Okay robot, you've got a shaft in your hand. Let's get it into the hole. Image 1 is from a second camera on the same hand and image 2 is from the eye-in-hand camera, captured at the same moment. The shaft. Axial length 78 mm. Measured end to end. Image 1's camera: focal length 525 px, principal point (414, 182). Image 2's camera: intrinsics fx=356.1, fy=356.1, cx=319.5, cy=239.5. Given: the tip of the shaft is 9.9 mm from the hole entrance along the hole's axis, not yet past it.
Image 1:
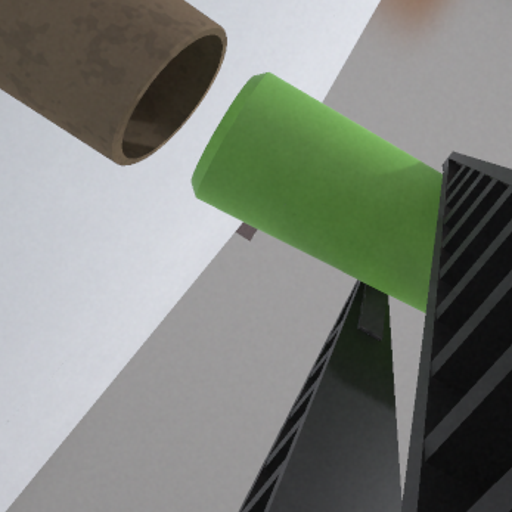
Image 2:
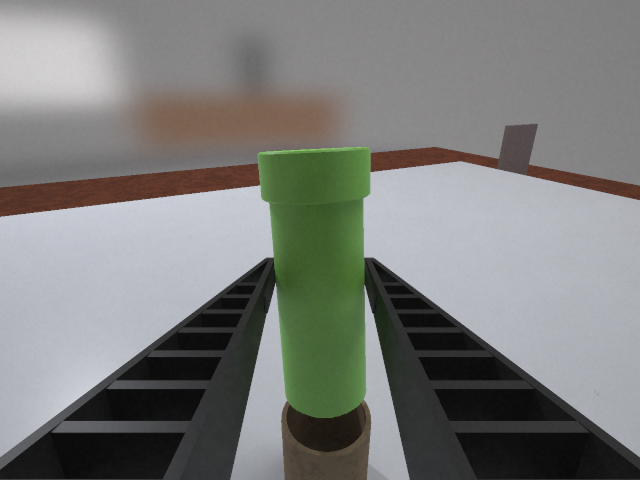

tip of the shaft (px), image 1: (223, 129)
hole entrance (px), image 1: (175, 97)
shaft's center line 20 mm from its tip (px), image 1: (320, 181)
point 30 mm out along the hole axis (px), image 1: (315, 191)
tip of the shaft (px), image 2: (325, 392)
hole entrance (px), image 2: (326, 414)
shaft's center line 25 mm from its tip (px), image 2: (322, 324)
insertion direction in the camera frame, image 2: [0.00, 0.92, 0.39]
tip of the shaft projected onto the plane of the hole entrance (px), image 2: (325, 414)
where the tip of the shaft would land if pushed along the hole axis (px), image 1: (176, 97)
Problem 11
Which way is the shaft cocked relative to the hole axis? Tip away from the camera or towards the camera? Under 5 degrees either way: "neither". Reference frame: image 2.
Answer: towards
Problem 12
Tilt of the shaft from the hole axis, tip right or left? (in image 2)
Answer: right
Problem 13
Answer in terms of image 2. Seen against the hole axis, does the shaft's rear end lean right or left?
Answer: left
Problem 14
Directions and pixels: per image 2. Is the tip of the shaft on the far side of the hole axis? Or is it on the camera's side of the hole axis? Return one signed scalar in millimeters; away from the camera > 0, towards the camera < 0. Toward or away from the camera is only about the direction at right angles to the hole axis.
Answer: 0.0
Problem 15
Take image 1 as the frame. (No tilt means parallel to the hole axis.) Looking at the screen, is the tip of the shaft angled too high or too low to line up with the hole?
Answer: Too low
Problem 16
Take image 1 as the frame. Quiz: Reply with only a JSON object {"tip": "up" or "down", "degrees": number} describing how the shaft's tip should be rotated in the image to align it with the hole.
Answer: {"tip": "up", "degrees": 6}
